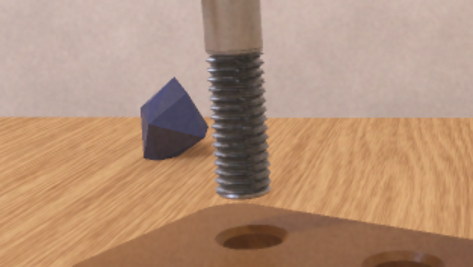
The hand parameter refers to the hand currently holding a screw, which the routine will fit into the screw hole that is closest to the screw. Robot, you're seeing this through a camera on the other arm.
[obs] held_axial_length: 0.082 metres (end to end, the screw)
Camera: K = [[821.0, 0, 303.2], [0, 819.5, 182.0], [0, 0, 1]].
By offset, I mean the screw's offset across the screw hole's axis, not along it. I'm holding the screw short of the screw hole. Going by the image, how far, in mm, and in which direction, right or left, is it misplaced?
1.6 mm, left
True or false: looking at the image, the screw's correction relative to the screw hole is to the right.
True
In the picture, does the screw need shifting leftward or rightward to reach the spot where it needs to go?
It needs shifting rightward.
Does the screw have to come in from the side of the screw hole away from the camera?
Yes
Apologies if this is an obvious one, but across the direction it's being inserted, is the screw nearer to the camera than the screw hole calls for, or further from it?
further
